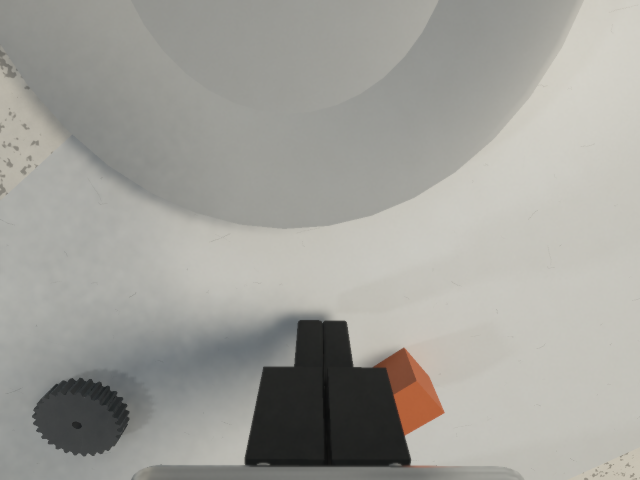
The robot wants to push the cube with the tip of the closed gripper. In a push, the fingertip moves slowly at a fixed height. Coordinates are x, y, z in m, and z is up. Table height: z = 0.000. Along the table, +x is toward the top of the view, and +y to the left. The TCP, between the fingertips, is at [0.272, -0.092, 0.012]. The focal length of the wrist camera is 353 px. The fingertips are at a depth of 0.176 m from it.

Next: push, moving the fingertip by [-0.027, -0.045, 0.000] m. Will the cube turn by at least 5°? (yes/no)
yes

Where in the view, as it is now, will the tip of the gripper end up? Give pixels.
[407, 372]
